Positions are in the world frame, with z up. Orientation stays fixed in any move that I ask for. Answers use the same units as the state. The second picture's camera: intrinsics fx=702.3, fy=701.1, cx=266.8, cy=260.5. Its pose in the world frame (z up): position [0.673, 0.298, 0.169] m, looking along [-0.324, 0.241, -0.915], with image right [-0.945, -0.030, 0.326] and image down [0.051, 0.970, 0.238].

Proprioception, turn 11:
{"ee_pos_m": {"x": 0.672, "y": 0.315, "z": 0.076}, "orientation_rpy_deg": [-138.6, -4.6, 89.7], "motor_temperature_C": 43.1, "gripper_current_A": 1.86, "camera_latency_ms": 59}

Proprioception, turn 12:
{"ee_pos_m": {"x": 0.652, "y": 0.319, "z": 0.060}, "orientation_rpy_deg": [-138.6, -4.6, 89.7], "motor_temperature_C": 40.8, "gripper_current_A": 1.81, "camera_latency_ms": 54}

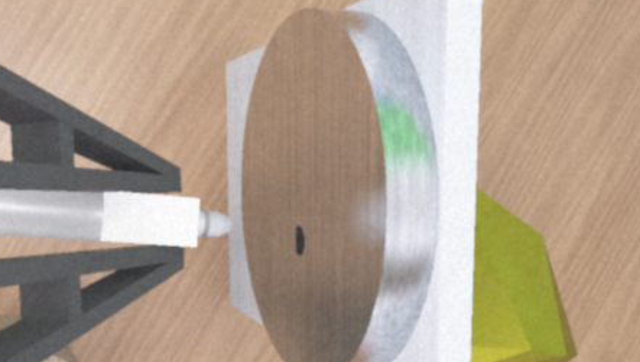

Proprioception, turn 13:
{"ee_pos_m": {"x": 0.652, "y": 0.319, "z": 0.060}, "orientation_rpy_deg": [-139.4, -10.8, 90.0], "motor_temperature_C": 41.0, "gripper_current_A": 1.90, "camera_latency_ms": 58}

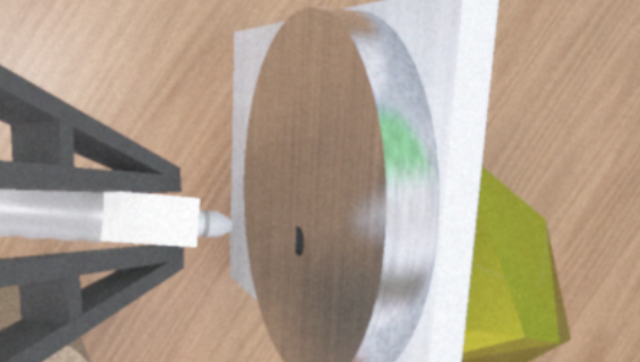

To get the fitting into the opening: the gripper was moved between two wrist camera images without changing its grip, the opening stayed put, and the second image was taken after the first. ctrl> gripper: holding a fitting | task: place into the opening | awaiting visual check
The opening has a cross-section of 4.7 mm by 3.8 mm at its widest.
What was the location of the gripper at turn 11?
{"x": 0.672, "y": 0.315, "z": 0.076}

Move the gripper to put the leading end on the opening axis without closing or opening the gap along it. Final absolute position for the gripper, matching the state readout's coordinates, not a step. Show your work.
Now at {"x": 0.652, "y": 0.319, "z": 0.060}
Move by {"x": 0.000, "y": 0.003, "z": 0.001}
x: 0.652 + 0.000 = 0.652
y: 0.319 + 0.003 = 0.322
z: 0.060 + 0.001 = 0.061
Answer: {"x": 0.652, "y": 0.322, "z": 0.061}
